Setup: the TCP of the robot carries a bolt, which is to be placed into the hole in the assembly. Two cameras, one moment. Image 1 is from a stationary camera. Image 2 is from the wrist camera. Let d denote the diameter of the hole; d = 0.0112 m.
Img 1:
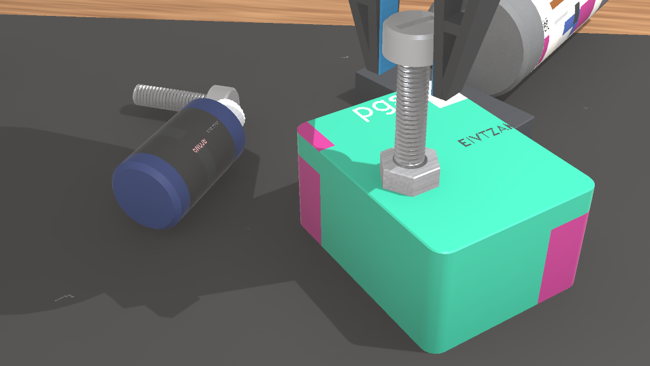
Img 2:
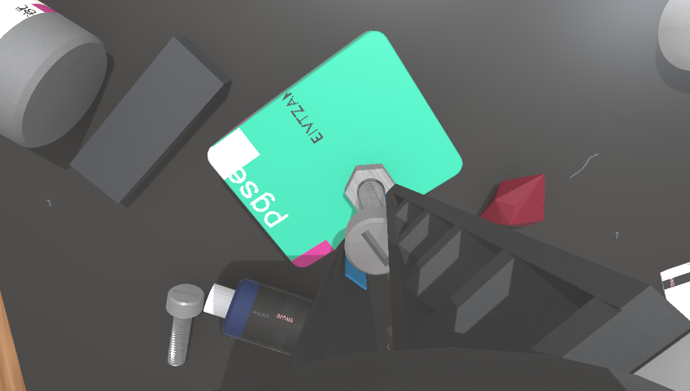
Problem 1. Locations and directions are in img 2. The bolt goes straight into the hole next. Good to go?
Yes. It's lined up and straight, so guide it straight in.
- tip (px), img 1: (409, 158)
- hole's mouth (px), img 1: (410, 159)
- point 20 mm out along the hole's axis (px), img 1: (413, 104)
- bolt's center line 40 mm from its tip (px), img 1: (414, 44)
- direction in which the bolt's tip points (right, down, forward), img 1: [0.02, 0.81, 0.58]
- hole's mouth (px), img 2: (370, 191)
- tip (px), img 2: (370, 192)
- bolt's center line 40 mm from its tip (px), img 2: (375, 238)
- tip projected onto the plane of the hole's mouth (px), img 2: (370, 192)
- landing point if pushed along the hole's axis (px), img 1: (409, 159)
